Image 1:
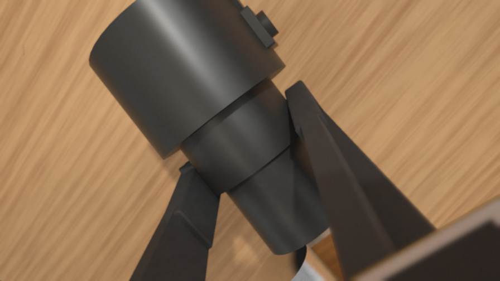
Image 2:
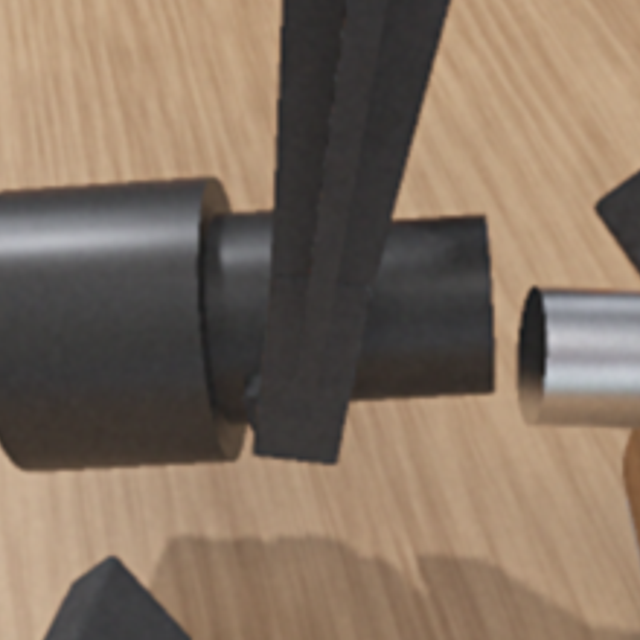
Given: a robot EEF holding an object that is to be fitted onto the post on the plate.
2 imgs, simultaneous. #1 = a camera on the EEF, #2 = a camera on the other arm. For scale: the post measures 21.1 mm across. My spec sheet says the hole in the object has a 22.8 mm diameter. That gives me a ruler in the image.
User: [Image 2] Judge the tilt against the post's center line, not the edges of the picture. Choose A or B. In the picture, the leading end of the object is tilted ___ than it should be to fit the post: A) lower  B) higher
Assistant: B
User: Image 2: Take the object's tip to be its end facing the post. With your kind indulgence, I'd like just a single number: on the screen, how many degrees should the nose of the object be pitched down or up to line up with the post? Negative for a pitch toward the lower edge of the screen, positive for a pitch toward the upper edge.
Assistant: -5.2°
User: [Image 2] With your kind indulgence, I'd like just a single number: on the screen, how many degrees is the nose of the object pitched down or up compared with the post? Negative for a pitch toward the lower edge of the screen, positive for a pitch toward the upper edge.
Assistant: +5.2°
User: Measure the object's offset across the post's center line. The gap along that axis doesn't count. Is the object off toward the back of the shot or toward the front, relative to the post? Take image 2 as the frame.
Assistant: Toward the back
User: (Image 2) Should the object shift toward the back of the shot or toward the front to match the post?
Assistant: Toward the front
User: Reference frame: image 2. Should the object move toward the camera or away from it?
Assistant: toward
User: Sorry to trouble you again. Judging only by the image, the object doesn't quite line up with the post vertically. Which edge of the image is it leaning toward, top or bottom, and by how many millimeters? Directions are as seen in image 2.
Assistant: Top, 7.7 mm
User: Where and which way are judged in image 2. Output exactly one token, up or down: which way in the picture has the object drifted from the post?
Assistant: up
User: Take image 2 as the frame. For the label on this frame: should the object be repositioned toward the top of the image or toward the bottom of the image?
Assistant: Bottom
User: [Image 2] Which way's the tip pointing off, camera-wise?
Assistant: Toward the camera.
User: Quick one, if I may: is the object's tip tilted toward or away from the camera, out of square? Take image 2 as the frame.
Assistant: Toward
